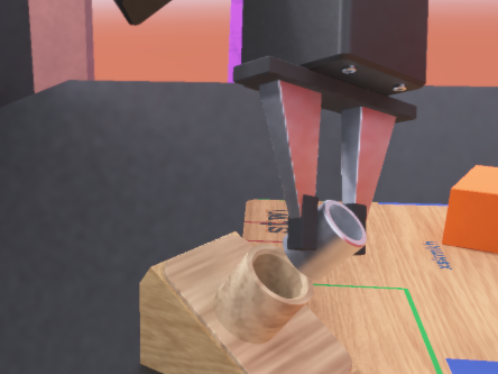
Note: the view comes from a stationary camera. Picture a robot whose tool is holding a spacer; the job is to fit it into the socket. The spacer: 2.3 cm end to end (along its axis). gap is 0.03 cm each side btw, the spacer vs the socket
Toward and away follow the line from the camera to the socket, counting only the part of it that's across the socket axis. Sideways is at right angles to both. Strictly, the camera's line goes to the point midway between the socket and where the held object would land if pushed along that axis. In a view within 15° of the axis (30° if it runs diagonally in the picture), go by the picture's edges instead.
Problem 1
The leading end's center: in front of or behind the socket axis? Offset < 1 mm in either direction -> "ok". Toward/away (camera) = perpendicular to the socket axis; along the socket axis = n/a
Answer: behind
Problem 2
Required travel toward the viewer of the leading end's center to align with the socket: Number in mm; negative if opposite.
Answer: 4.1
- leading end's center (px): [304, 256]
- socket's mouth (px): [280, 273]
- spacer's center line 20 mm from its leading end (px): [340, 226]
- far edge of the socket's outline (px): [291, 261]
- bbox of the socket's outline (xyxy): [255, 251, 304, 296]
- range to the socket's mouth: 32.3 cm
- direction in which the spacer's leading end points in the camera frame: [-0.53, 0.53, 0.66]
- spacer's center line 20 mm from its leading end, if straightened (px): [333, 223]
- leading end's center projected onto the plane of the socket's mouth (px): [289, 273]
